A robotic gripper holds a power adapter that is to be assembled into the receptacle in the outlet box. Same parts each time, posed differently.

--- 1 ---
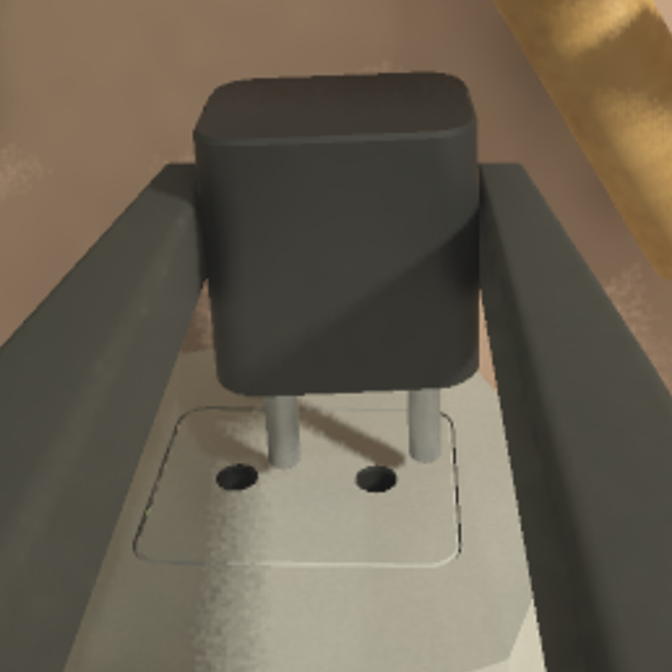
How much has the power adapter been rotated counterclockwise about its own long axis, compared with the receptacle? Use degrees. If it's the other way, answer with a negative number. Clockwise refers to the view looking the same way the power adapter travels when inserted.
2.6
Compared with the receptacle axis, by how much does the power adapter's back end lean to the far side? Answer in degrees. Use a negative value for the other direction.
-0.8
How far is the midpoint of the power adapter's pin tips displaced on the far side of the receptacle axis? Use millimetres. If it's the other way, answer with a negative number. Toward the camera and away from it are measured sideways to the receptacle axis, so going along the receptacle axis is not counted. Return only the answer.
-1
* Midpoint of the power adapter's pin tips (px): x=355, y=458
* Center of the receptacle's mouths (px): x=306, y=478

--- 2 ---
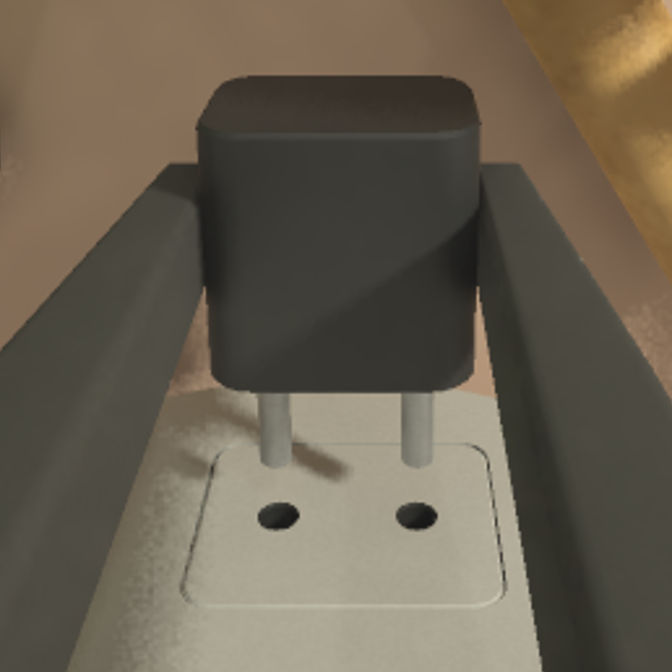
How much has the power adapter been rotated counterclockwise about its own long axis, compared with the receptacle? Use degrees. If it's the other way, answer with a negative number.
0.0
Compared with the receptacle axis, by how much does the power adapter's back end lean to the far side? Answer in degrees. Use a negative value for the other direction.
0.0
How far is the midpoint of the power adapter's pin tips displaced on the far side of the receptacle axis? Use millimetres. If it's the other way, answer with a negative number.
0
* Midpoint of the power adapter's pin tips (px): x=346, y=460
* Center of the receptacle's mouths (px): x=347, y=516

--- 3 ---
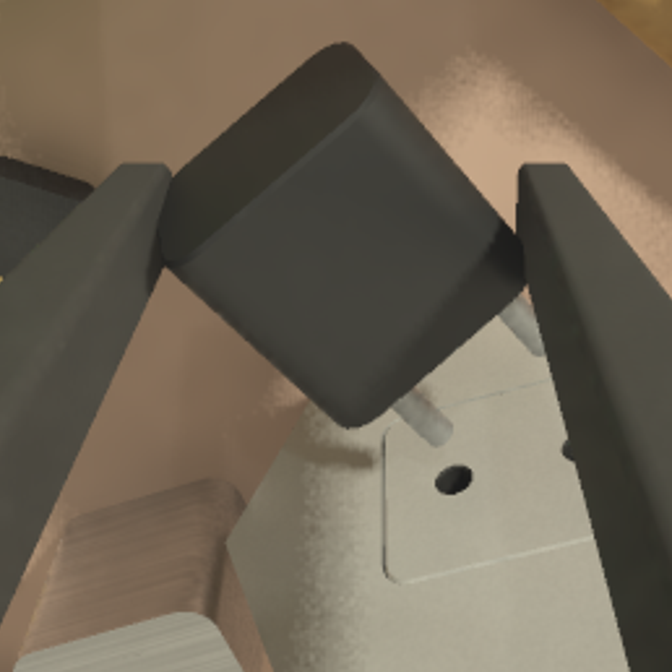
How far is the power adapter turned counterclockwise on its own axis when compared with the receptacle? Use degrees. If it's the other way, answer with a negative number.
15.5
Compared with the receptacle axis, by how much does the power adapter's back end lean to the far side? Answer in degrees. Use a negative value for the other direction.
-4.2
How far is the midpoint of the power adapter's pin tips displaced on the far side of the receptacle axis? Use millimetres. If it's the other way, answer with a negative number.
0
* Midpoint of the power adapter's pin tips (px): x=494, y=390
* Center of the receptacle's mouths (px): x=517, y=463

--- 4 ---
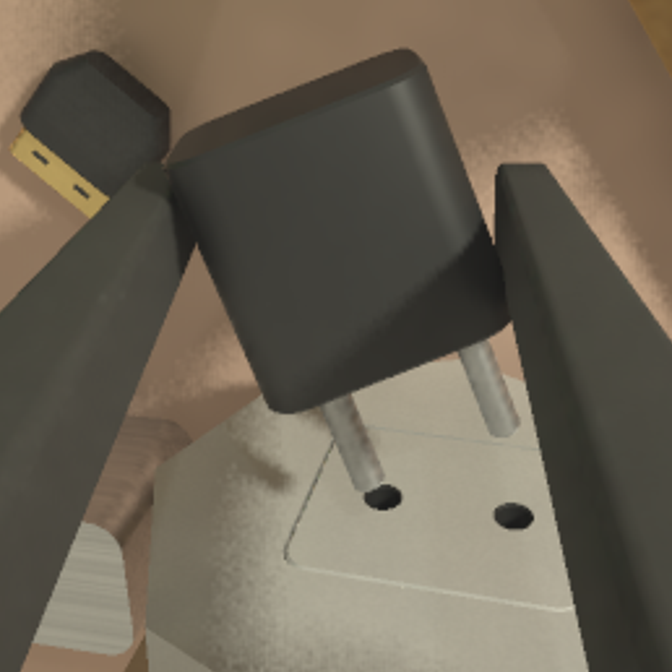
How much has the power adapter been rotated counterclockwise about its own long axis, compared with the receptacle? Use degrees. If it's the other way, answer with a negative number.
18.6
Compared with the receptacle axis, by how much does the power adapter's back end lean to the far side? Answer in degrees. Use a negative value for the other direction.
4.8
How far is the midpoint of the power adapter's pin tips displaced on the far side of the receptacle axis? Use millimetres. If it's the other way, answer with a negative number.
-9
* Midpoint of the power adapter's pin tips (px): x=438, y=457
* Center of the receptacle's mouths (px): x=447, y=506

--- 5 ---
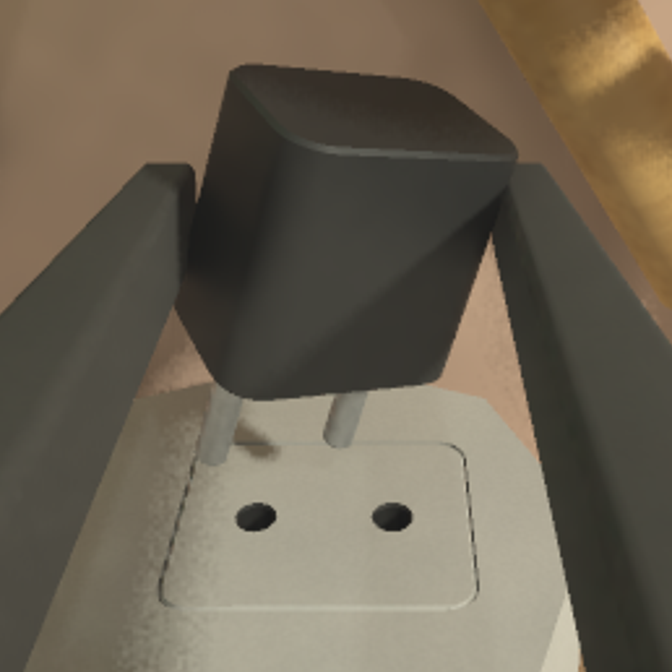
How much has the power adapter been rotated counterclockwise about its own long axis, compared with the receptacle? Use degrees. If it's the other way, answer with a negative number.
29.4
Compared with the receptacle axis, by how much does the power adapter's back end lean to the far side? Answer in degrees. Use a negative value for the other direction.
-2.0
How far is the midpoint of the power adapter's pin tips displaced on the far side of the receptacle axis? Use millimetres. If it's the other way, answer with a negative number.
1
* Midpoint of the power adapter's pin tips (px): x=275, y=448
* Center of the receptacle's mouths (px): x=324, y=516

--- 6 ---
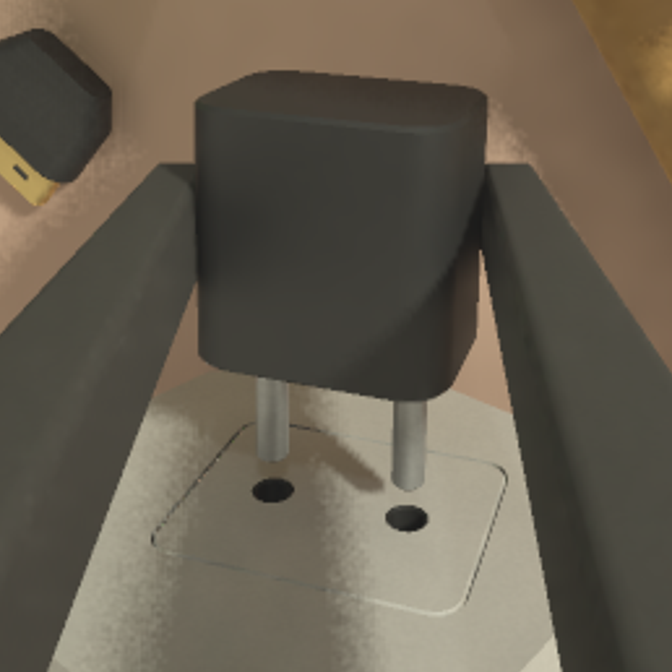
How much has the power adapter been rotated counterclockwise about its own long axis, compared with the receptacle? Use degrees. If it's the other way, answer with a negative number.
0.0
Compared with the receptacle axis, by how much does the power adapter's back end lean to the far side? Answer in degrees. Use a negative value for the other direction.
-0.1
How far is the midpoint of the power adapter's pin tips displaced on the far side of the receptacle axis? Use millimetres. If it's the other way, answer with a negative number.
0
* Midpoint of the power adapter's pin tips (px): x=338, y=469
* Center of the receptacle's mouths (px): x=338, y=503

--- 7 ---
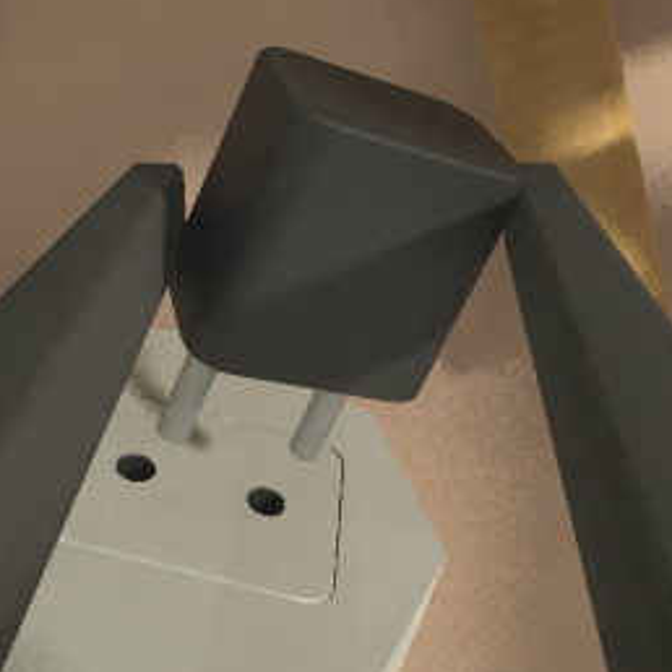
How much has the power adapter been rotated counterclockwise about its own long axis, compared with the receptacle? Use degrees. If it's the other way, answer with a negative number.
19.7
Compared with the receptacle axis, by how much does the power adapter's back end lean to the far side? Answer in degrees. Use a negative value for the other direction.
2.4
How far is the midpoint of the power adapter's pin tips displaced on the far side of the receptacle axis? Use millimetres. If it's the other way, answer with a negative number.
-5
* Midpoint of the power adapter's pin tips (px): x=238, y=444
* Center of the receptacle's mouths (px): x=201, y=484

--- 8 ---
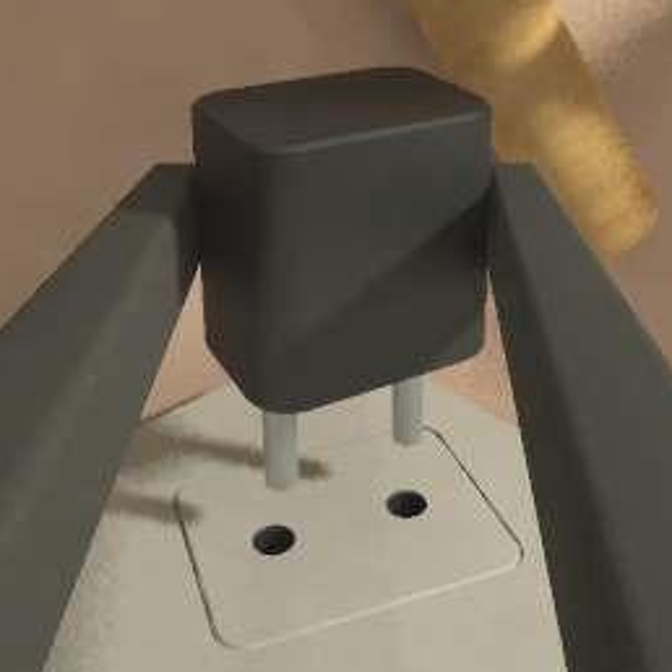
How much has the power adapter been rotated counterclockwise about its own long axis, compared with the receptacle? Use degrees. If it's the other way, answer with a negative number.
7.8
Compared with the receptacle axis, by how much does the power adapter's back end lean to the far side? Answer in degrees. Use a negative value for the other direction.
0.0
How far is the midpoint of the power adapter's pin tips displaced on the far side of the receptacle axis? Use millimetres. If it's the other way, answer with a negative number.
2
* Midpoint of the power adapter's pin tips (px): x=346, y=460
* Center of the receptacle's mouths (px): x=341, y=521
